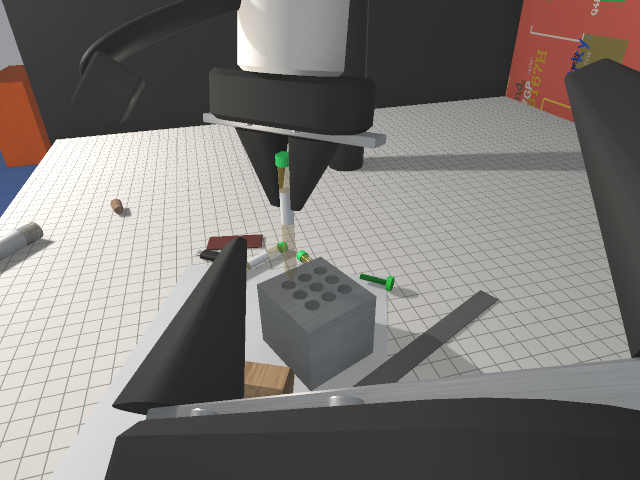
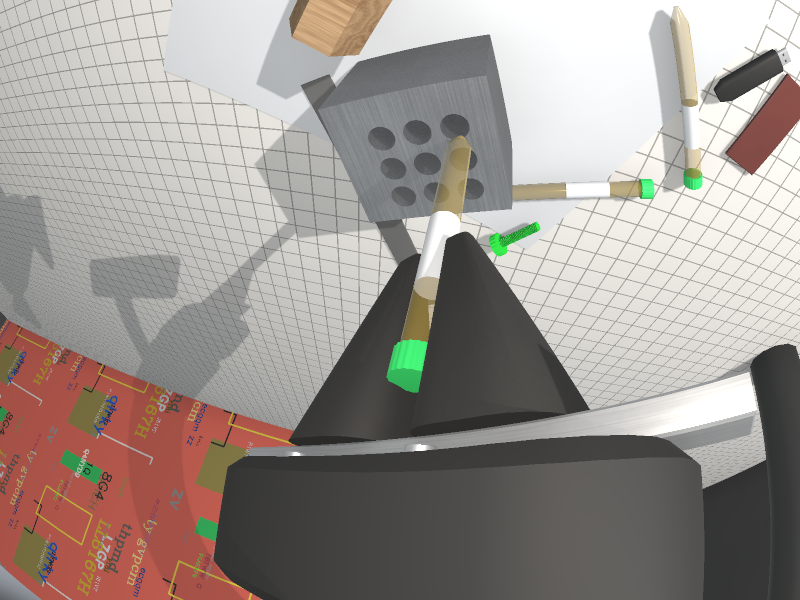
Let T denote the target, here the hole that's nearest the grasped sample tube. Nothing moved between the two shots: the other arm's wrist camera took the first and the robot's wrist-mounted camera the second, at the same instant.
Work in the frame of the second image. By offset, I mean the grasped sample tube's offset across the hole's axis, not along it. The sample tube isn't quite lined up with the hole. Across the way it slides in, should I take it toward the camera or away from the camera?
toward

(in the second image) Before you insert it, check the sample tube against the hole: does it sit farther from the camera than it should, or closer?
Farther

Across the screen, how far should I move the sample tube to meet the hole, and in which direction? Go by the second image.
3.1 mm to the left

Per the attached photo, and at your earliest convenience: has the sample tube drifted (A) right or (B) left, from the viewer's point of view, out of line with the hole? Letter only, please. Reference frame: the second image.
A
